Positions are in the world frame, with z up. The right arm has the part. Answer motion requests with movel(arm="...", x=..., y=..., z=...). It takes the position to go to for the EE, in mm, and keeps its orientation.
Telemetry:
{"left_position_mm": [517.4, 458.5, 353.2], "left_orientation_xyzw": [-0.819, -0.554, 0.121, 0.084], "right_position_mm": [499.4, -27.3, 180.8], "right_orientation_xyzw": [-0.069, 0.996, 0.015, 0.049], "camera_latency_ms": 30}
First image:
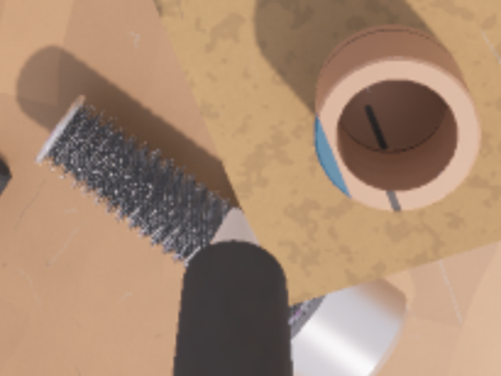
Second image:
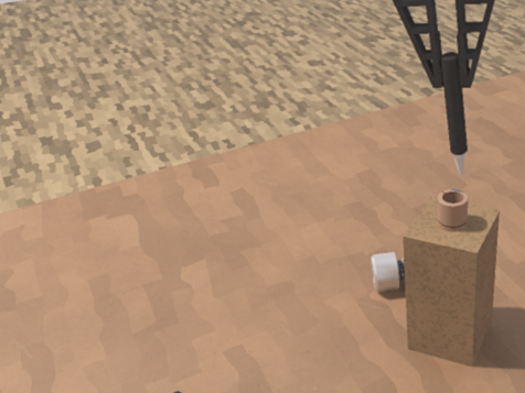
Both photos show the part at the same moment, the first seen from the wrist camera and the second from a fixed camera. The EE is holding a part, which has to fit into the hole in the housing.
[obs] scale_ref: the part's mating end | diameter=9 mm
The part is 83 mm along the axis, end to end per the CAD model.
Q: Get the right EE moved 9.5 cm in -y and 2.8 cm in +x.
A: movel(arm="right", x=527.4, y=-122.3, z=180.8)
